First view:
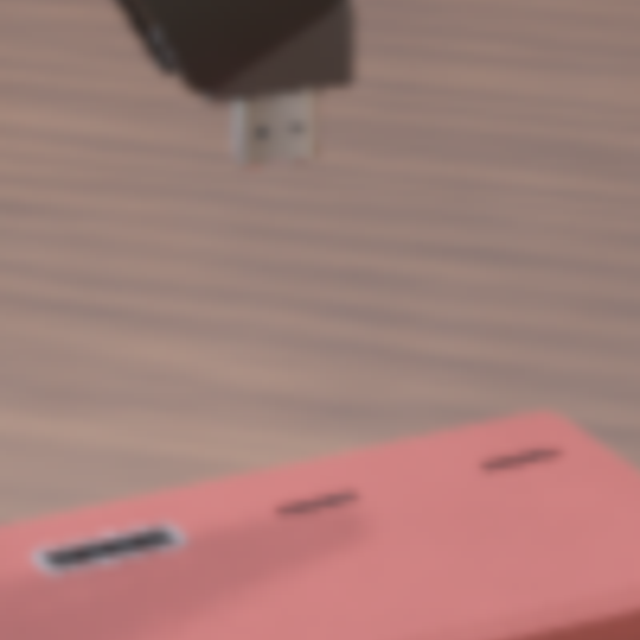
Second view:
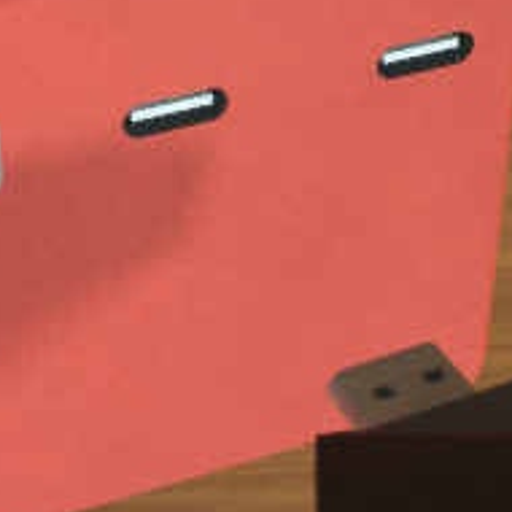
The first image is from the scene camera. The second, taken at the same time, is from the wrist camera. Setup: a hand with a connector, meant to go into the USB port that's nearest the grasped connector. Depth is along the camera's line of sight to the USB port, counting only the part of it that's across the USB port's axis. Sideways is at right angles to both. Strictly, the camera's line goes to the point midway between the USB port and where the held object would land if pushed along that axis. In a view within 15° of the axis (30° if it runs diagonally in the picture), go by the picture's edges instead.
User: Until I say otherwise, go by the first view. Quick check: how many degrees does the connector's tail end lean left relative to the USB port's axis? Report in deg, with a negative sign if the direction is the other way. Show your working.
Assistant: Leading end at (277, 161)
10 mm back along its center line: (272, 58)
If it were straight, that would be at (266, 59)
The difference has a component of 5.7 px right
At about 10.57 px/mm, that's 5.7 / 10.57 = 0.5 mm
Its tail end leans asin(0.5 / 10) = 3° that way, so its leading end points left
=> -3
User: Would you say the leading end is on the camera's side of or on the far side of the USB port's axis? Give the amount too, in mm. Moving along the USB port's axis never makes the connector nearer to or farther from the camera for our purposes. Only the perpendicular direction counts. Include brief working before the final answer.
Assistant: The first view: leading end at (277, 161), USB port at (317, 503)
The second view: leading end at (381, 368), USB port at (176, 113)
Let g be the gap along the axis, d the offset away from the first view's camera, and s the offset to the right in the first view
s ≈ -0.4 mm
In the first view it looks 33.0 mm out along the axis: 0.94 g + 0.34 d = 33.0
In the second view it looks 0.6 mm across the axis (right is positive): 0.75 d + 0.66 s = 0.6
Solving: g = 34.7 mm, d = 1.2 mm
=> far side, 1.2 mm
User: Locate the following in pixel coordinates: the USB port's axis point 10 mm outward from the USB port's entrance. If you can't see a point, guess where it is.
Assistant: (307, 407)
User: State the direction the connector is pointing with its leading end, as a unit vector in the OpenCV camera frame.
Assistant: [0.03, 0.89, 0.45]
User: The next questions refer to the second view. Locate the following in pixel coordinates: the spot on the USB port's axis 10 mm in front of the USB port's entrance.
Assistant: (228, 181)
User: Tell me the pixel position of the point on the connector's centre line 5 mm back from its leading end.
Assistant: (420, 415)
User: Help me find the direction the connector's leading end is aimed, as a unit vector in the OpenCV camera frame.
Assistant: [-0.44, -0.61, 0.66]
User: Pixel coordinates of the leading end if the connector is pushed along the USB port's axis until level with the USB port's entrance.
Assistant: (175, 99)
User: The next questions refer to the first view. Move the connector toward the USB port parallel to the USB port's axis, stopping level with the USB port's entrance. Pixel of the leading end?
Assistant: (313, 500)
